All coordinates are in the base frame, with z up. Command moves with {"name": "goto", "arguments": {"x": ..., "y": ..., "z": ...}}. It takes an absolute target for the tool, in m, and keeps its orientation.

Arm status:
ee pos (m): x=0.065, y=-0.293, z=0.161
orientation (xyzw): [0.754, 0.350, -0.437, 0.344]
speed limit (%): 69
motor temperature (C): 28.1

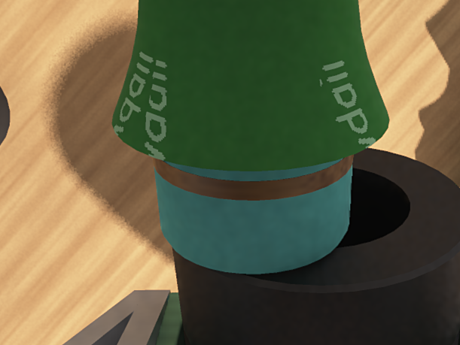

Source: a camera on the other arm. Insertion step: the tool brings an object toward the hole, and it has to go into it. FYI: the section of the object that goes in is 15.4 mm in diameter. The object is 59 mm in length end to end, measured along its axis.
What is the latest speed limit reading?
69%
